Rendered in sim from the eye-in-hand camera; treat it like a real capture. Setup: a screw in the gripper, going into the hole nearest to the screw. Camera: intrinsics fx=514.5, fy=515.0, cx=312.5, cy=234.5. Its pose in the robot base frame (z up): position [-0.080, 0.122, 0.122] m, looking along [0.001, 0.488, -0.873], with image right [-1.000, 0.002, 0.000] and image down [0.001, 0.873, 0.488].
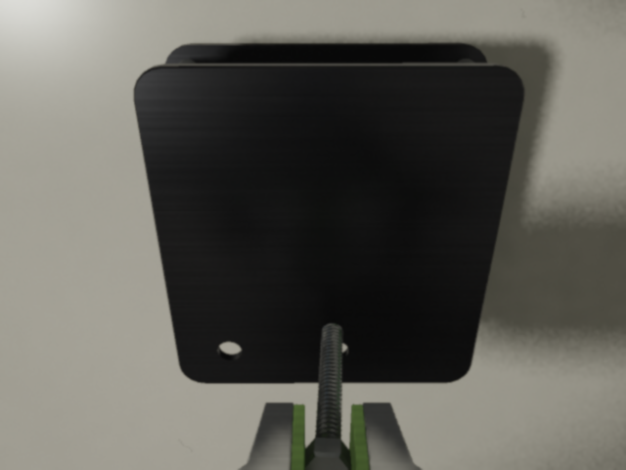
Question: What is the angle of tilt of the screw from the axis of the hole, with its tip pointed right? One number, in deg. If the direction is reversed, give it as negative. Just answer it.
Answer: +3
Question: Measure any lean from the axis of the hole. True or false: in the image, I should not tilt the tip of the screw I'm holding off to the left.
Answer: False
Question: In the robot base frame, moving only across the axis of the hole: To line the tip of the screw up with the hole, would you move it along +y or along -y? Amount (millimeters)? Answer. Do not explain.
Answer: +y, 8.0 mm
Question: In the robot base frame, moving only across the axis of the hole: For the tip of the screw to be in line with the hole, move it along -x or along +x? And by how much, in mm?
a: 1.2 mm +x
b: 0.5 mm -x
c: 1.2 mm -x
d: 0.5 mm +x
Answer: c
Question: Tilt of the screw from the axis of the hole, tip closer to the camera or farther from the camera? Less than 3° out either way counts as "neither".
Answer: neither
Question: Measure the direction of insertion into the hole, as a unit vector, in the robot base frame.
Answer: [0.00, 0.00, -1.00]
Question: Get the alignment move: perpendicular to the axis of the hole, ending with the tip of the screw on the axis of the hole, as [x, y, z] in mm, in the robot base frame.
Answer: [-1.2, 8.0, 0.0]
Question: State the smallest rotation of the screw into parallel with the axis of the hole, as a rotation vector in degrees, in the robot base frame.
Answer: [0, -3, 0]
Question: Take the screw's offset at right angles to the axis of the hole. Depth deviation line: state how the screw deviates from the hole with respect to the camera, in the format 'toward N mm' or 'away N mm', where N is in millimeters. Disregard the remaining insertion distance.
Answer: toward 8.1 mm
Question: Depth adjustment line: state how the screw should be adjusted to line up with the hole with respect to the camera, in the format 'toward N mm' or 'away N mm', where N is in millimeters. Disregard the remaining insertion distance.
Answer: away 8.1 mm
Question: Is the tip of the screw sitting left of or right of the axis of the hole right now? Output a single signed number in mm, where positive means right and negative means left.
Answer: -0.7
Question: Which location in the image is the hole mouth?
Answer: (336, 351)
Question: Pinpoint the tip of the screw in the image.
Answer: (332, 331)
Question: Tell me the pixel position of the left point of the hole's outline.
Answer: (324, 351)
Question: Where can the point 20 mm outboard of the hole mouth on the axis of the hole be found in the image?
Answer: (340, 416)
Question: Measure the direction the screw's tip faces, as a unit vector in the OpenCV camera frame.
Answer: [0.06, -0.48, 0.87]
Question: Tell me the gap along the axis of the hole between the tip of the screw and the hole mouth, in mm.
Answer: 2.0 mm
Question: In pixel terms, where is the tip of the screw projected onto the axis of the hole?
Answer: (336, 356)
